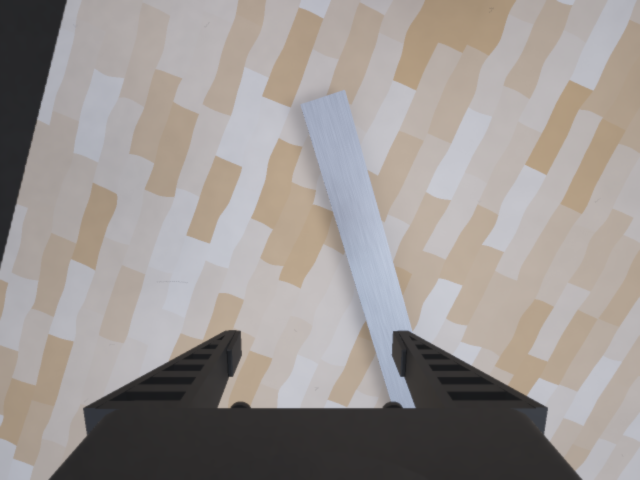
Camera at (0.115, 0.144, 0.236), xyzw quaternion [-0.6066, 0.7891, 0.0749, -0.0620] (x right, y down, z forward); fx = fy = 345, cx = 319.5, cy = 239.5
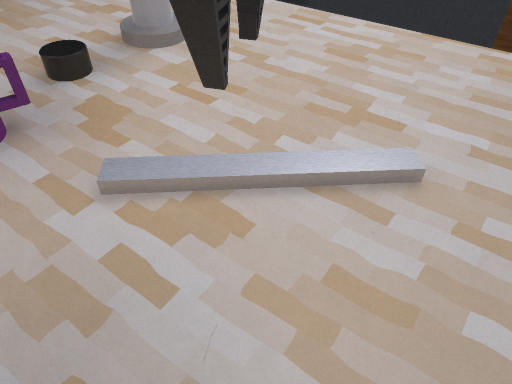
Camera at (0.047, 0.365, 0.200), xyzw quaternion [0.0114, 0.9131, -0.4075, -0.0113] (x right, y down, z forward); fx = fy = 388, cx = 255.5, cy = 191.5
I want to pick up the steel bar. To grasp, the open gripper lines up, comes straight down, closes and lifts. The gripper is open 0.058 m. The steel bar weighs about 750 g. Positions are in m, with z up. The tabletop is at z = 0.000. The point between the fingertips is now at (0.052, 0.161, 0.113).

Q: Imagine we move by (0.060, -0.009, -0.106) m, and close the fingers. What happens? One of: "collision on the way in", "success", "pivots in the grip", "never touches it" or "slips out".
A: collision on the way in

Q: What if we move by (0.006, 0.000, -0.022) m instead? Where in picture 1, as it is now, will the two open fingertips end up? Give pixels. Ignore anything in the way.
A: (248, 306) and (378, 306)

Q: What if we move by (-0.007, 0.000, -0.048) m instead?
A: (264, 309) and (374, 309)

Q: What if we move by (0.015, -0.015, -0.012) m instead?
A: (271, 288) and (413, 288)
